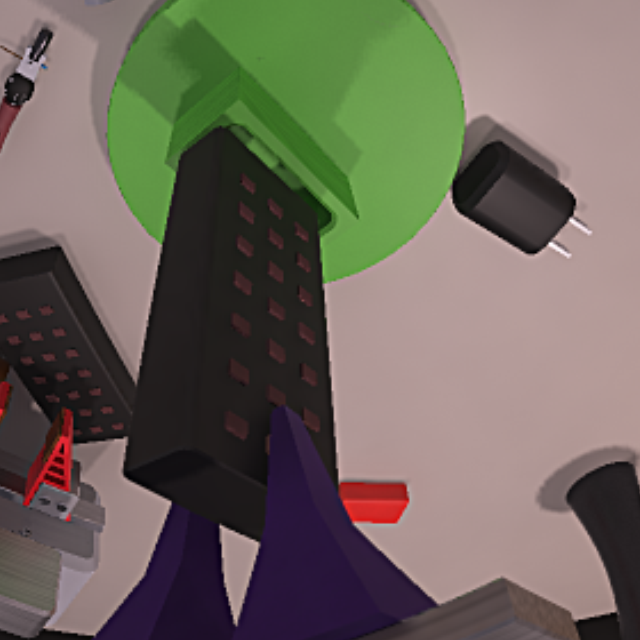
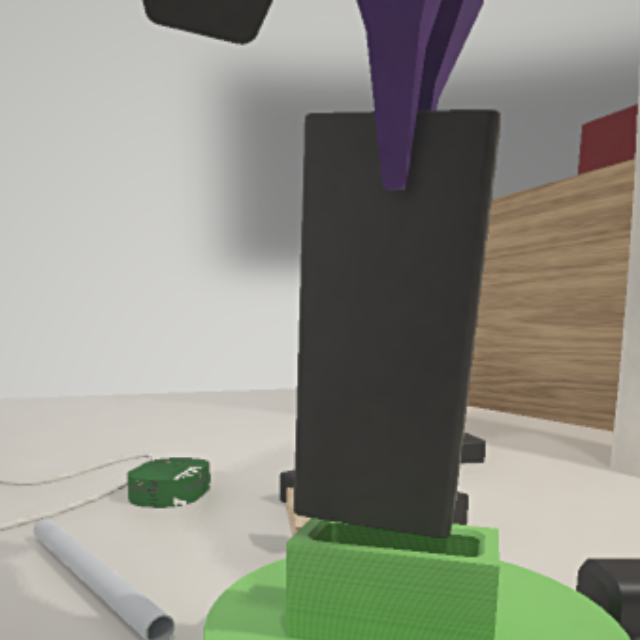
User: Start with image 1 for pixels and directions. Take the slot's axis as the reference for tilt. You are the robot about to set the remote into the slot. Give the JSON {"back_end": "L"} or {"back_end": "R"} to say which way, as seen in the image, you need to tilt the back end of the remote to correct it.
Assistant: {"back_end": "R"}
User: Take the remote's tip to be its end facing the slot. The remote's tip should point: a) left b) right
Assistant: a
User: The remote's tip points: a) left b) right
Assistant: b
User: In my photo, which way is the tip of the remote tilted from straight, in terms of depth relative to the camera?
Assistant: Toward the camera
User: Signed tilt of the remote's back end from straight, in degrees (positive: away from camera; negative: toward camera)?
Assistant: +6°
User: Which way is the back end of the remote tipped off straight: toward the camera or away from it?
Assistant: The back end is tipped away from the camera.
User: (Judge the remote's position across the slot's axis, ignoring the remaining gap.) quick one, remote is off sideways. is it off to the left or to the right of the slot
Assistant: to the left
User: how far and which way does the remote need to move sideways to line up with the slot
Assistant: 4.2 mm right
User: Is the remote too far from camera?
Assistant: No
